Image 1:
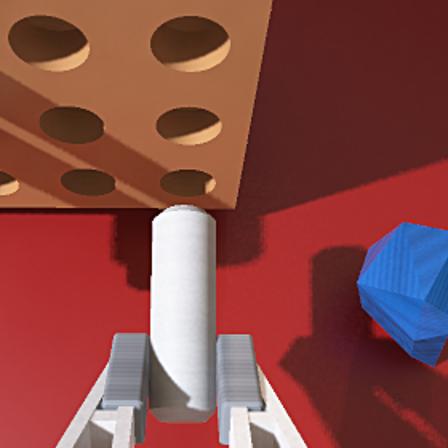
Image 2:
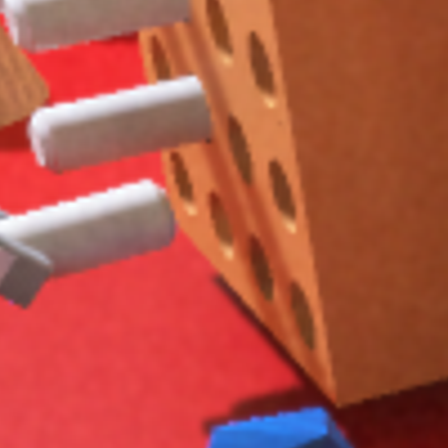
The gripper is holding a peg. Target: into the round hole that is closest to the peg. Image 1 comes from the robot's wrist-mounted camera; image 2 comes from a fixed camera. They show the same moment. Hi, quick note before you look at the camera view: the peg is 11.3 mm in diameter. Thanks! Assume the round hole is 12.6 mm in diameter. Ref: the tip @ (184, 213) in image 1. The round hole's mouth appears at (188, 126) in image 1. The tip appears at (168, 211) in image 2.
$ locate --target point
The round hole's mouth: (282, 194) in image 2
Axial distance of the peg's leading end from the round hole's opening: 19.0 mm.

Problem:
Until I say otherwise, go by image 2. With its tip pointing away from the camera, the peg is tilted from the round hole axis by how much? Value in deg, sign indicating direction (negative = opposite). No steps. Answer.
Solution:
-1

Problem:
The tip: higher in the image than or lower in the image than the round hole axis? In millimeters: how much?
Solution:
higher, 1.7 mm

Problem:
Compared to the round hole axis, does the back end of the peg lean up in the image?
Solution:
no

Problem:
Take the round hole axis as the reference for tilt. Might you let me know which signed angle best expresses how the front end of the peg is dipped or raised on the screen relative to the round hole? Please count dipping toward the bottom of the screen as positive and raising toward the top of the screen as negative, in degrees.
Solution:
-2°
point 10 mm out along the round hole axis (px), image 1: (188, 173)
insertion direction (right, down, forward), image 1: [0.01, -0.96, 0.28]
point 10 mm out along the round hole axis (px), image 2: (224, 208)
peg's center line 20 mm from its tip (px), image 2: (49, 244)
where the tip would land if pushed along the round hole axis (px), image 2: (280, 185)
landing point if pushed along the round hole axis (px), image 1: (185, 121)

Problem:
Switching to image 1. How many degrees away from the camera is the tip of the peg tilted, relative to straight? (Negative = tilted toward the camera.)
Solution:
-3°

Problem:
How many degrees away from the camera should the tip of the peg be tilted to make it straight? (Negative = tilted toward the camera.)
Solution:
3°

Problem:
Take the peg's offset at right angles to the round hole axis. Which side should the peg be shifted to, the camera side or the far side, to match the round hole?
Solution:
The far side, 1.6 mm.

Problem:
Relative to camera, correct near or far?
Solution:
Far
